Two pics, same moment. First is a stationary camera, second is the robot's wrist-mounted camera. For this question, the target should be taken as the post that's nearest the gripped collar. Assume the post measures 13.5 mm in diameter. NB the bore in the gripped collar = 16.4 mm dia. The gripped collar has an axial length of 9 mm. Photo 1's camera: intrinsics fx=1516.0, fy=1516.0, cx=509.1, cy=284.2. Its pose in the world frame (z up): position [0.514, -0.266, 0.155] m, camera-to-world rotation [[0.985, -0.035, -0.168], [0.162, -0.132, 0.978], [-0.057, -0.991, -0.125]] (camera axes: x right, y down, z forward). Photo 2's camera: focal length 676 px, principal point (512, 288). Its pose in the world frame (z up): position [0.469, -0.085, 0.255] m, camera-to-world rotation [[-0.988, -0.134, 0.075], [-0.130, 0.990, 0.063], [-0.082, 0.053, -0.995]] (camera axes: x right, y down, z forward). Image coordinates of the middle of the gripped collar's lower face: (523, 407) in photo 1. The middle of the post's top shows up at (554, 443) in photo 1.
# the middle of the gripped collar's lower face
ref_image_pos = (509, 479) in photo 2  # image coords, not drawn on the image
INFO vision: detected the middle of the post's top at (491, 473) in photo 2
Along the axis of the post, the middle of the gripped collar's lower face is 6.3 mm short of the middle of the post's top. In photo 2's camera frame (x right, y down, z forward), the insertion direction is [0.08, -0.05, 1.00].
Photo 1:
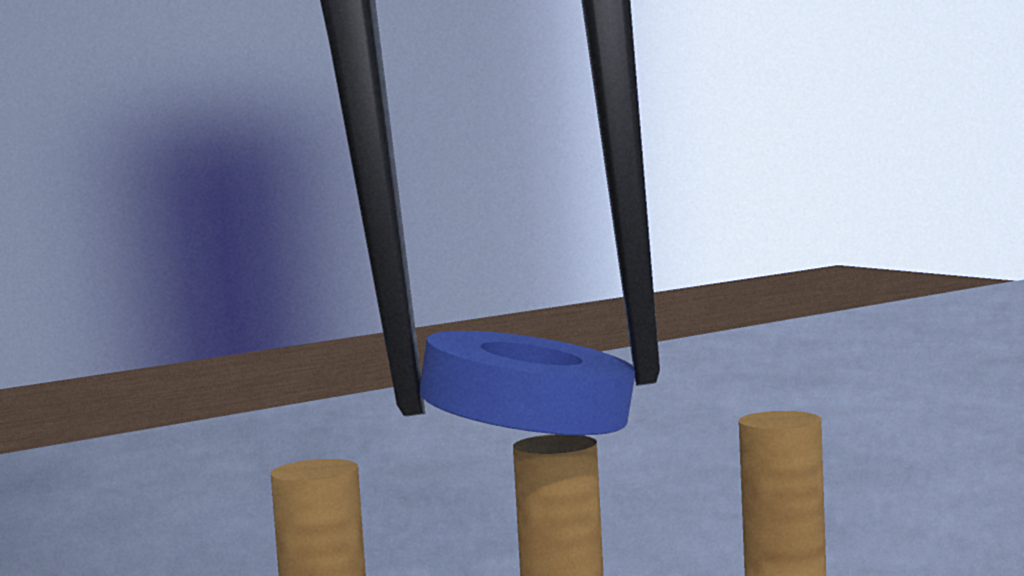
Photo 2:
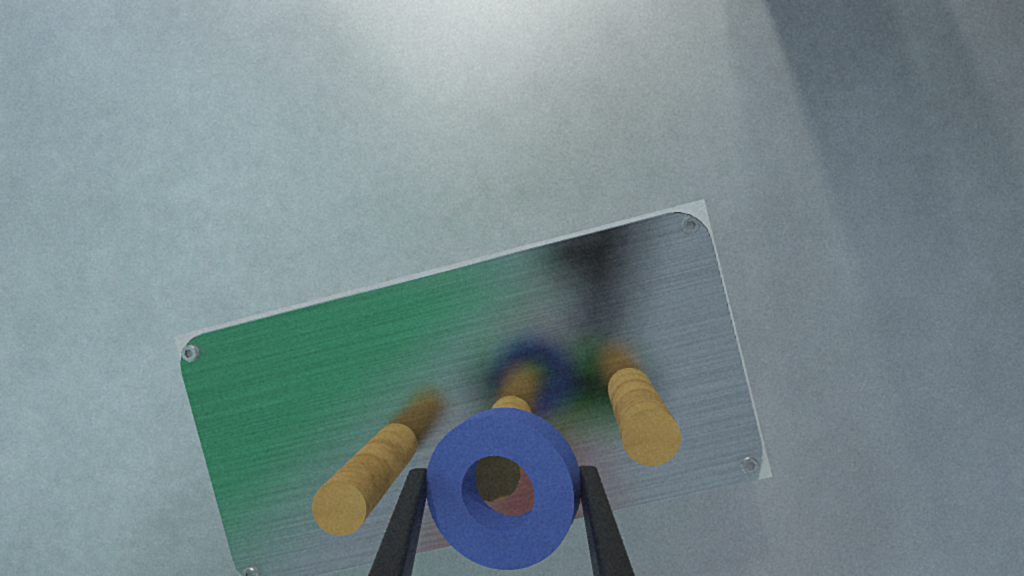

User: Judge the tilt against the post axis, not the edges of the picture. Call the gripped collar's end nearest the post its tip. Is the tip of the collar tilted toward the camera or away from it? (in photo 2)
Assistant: toward
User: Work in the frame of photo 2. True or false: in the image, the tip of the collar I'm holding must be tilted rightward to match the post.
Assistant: False
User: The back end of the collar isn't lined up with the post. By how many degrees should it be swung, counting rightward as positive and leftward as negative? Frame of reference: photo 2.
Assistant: +11°
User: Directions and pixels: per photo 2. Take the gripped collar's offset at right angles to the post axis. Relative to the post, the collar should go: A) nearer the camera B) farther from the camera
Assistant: B
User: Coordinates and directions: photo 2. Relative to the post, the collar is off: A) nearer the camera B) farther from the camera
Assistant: A
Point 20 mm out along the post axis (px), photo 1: (548, 320)
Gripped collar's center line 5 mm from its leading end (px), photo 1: (527, 377)
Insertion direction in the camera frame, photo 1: [0.06, 0.99, 0.12]
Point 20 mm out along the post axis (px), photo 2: (480, 505)
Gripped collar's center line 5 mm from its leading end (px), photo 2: (502, 487)
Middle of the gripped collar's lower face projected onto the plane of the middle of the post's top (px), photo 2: (511, 471)
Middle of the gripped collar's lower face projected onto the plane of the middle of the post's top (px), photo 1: (525, 446)
